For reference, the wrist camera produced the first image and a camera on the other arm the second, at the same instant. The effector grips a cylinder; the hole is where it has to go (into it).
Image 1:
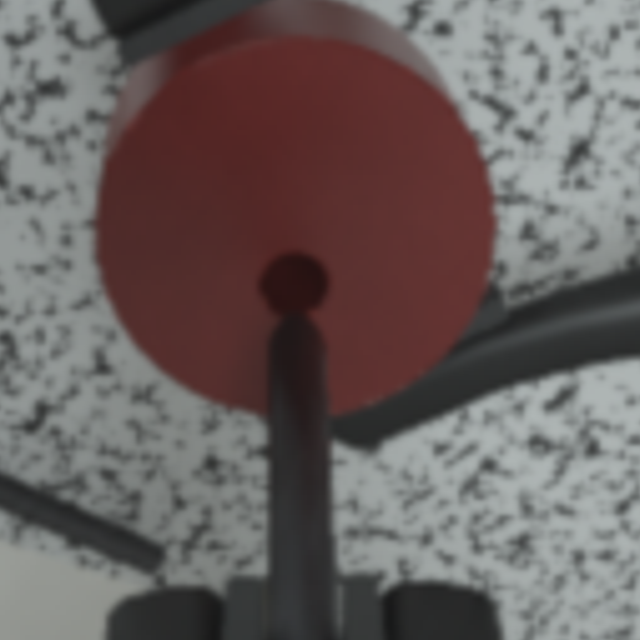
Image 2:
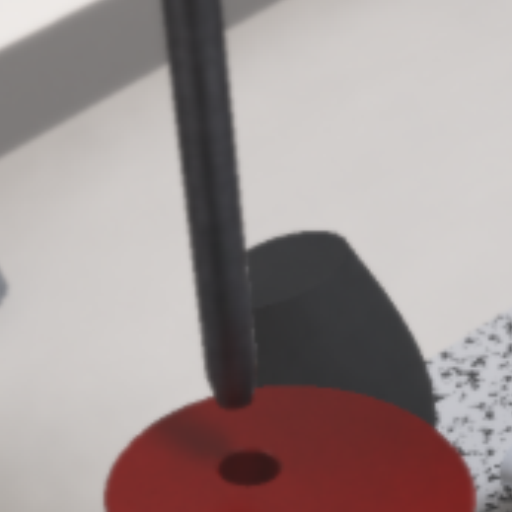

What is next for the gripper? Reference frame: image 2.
Swing the cylinder's back end 4 degrees to the right and 5 degrees toward the viewer, pivoting on its tip. Move the cylinder 1.2 mm to the right and 0.9 mm toward the viewer. Then slide it straight in.
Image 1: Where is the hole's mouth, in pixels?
(294, 285)
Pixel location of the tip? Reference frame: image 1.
(296, 329)
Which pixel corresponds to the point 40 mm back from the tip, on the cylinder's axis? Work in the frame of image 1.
(302, 597)
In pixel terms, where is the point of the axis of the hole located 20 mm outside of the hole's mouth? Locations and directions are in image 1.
(308, 370)
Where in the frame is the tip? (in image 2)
(234, 401)
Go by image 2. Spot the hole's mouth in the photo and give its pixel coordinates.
(248, 465)
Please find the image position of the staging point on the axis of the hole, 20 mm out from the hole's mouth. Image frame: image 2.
(244, 282)
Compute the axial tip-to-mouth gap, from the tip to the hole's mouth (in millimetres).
6.9 mm
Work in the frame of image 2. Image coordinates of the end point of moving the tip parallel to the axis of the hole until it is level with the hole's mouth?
(236, 460)
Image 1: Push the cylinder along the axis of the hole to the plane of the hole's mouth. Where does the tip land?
(292, 301)
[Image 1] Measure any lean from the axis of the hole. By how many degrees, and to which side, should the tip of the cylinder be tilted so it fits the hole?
3° to the left
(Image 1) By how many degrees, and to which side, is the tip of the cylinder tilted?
3° to the right
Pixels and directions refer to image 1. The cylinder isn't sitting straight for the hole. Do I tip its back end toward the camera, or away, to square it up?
Toward
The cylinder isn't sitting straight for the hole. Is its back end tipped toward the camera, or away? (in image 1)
Away
